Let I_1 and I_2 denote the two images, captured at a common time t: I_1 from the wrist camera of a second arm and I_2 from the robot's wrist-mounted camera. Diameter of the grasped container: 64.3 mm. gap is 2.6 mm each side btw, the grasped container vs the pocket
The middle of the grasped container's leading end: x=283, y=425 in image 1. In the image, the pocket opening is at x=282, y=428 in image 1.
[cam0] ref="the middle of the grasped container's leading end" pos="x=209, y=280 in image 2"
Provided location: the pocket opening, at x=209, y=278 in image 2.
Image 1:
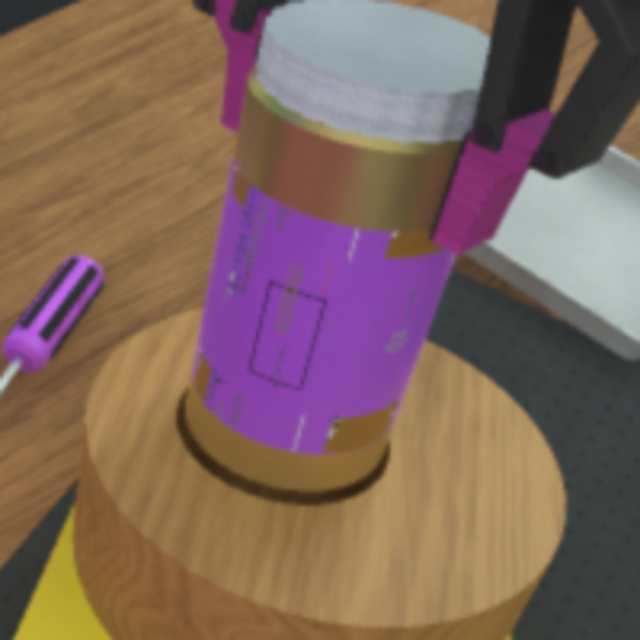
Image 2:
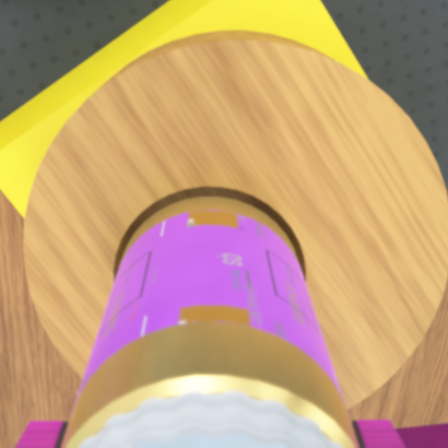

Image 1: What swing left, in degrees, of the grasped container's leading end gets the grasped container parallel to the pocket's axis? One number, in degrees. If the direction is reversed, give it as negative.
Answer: 0
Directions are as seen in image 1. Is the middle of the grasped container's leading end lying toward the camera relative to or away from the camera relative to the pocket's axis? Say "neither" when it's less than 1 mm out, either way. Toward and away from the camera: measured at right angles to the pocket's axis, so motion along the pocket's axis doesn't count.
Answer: neither
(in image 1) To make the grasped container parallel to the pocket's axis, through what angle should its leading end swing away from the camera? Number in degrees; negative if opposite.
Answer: 0
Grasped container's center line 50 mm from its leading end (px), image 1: x=319, y=295
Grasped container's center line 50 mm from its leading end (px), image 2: x=209, y=354
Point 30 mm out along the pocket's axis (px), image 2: x=209, y=318
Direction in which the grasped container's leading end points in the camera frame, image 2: [0.00, -0.29, 0.96]
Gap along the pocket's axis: 1 mm
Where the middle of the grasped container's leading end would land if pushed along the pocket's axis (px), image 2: x=209, y=278
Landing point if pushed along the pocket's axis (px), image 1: x=282, y=428
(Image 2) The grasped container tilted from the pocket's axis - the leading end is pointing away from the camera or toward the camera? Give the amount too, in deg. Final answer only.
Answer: 0°
